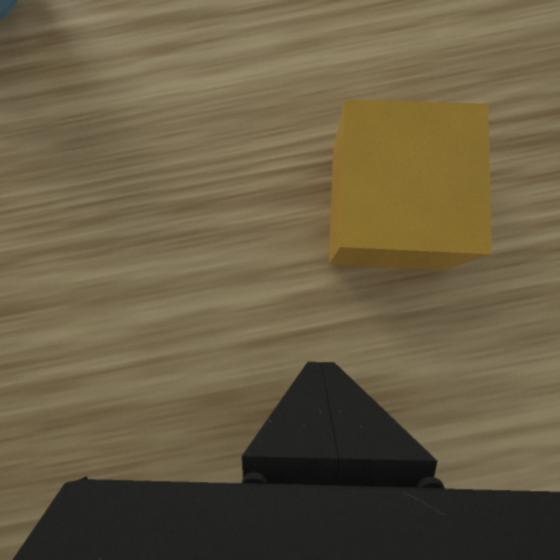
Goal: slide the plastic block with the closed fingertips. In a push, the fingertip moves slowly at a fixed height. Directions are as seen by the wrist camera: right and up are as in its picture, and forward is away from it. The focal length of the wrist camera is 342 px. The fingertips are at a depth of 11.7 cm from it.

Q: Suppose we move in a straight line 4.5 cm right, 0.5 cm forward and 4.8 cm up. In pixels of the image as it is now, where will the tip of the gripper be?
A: (443, 238)

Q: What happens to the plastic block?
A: It slides, and turns counterclockwise by about 25° (seen from above).

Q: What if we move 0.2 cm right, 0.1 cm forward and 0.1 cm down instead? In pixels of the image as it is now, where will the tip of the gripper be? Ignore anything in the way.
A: (325, 378)

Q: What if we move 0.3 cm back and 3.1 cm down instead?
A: (321, 472)
